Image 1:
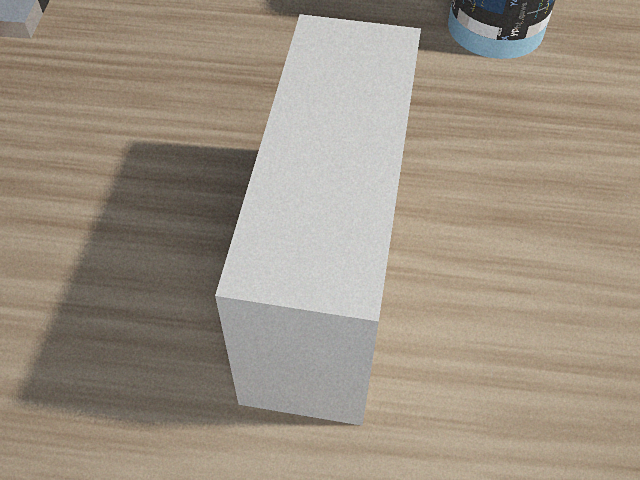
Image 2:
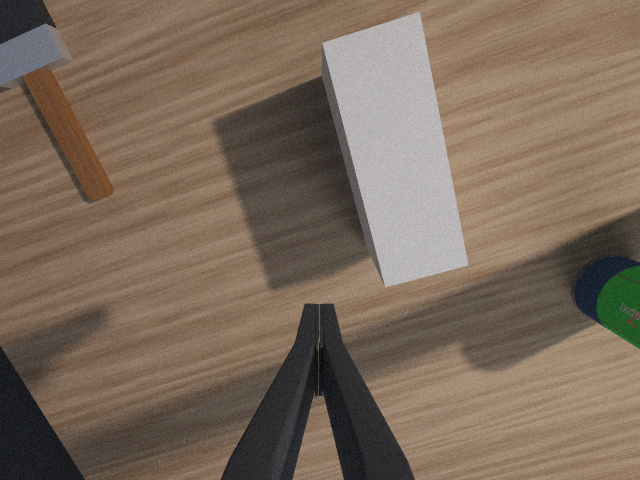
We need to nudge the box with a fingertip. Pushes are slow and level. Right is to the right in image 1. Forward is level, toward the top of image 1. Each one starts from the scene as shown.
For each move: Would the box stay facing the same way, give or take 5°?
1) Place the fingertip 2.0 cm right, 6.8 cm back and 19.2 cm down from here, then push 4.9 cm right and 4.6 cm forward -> No.
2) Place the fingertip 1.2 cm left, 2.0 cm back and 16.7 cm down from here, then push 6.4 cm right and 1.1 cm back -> No.
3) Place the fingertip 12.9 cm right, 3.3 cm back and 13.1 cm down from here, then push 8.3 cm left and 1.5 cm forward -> No.
